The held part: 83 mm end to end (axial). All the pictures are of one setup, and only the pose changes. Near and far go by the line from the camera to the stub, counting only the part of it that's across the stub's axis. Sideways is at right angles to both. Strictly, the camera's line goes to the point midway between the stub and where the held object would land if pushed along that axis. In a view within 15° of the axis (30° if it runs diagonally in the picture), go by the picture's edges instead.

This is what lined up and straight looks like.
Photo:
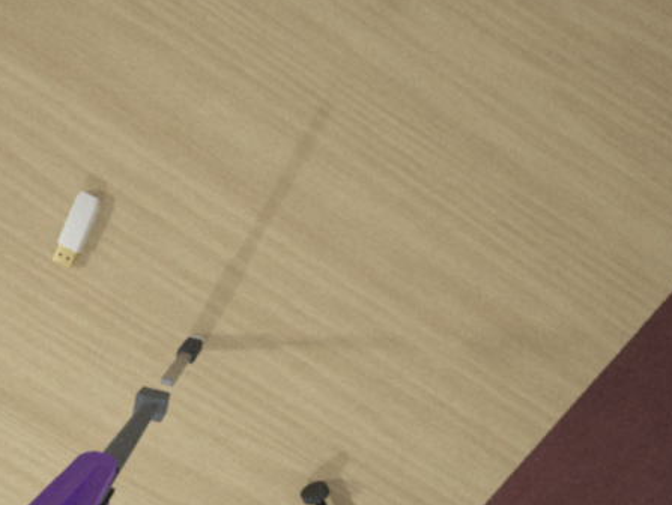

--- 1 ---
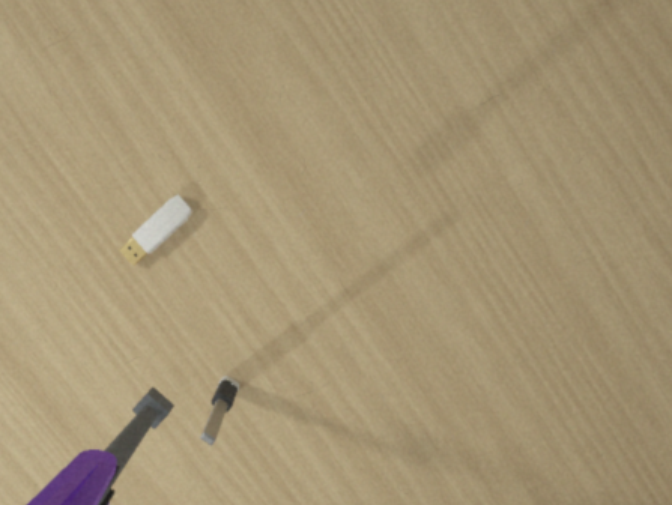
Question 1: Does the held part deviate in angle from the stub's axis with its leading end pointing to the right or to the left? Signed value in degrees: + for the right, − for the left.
0
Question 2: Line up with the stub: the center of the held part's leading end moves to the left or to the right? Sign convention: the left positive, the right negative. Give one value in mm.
-28
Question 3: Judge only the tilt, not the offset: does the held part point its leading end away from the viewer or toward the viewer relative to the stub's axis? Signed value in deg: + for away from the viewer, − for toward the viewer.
0
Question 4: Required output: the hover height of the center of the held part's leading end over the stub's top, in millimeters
5

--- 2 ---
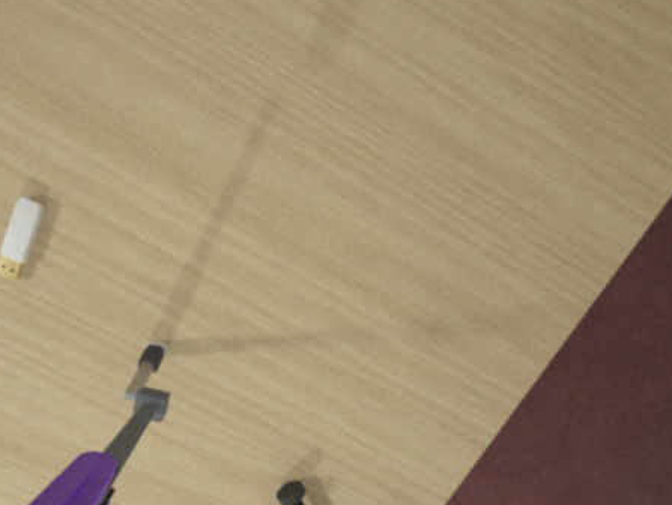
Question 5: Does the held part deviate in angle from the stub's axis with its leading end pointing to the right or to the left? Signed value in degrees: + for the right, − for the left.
5
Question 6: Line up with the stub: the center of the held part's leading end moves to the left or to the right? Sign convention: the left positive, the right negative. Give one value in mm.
10
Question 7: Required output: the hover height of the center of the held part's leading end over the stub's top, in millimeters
9

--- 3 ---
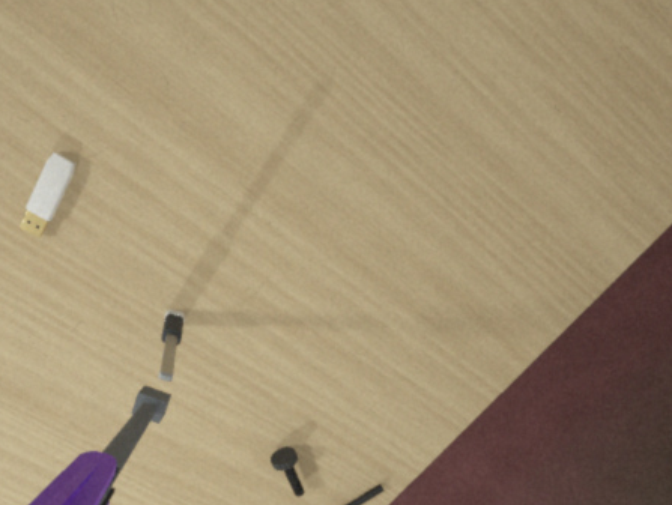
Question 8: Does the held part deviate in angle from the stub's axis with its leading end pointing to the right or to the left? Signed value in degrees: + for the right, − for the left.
10
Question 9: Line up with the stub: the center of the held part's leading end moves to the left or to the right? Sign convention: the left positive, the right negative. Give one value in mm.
-3
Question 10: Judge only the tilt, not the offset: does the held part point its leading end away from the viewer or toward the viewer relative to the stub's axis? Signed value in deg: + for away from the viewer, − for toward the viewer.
8
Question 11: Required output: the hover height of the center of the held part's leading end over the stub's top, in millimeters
23

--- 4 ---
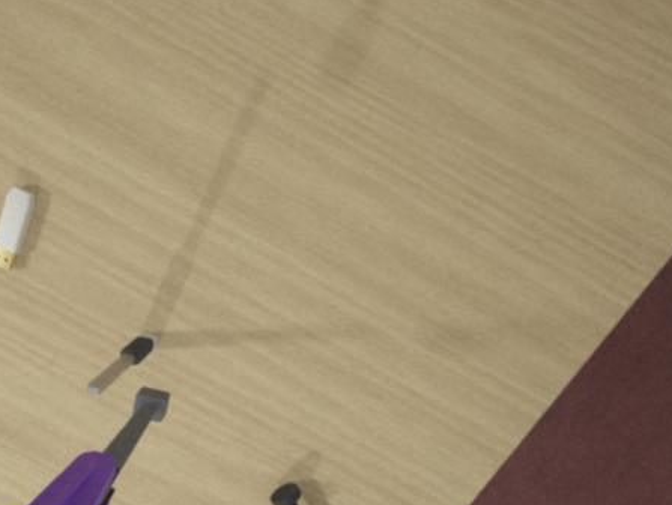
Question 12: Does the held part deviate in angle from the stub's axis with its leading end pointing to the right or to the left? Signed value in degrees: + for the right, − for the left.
-2
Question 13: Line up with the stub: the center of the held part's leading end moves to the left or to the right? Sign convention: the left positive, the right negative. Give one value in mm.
28
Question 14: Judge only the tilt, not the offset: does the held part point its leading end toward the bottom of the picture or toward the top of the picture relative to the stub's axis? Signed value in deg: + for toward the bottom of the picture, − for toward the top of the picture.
2
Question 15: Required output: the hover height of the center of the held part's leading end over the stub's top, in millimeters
0

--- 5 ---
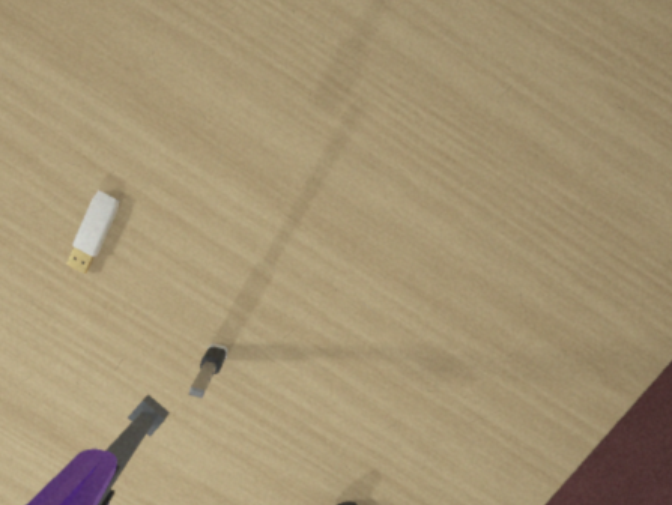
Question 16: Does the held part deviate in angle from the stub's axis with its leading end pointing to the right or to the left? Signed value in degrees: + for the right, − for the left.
-1
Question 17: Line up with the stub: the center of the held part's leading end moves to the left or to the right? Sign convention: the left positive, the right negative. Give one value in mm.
-19
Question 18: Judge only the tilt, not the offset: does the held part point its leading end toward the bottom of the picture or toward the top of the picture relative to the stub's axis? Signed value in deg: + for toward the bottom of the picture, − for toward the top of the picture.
2
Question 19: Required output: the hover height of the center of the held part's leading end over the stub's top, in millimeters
5

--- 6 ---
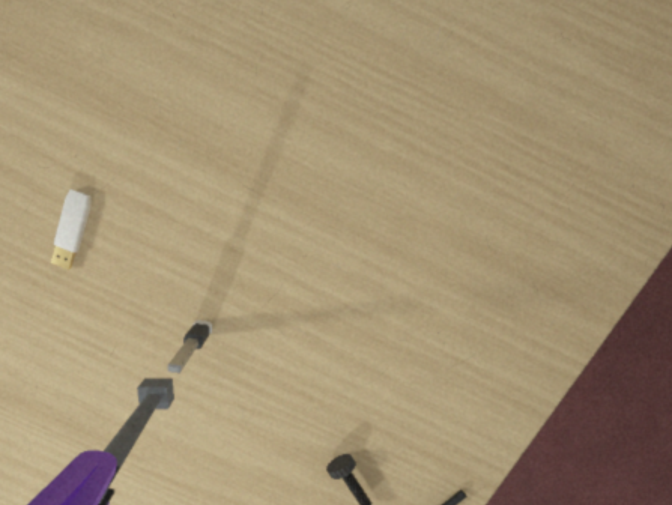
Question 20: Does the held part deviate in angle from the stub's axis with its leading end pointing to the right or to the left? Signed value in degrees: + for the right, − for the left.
1
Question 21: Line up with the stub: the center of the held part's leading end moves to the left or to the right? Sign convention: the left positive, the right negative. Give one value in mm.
-1
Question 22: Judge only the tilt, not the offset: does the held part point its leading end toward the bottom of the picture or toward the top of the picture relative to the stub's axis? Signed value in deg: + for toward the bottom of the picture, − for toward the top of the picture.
-2
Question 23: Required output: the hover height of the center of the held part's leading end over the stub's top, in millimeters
25

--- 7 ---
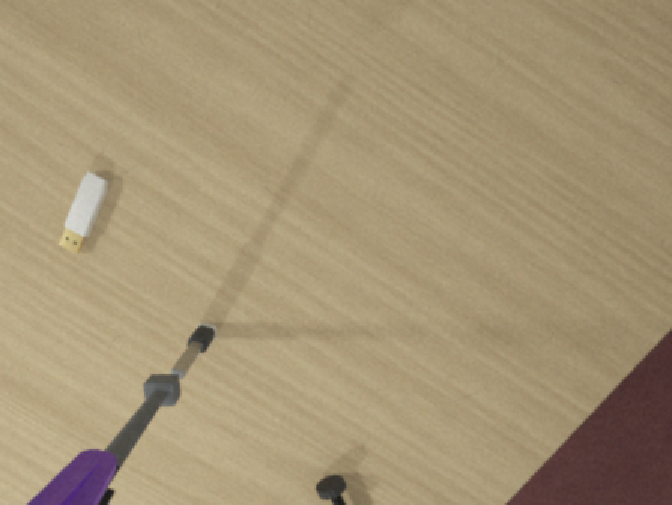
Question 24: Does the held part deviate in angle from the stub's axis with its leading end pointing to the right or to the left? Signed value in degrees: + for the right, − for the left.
3
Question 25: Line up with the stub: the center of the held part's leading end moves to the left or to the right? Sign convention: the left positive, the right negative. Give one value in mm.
-1
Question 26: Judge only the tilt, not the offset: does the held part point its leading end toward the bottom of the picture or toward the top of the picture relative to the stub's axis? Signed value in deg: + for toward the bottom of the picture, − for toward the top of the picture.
-4
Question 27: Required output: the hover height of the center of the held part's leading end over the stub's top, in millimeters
15
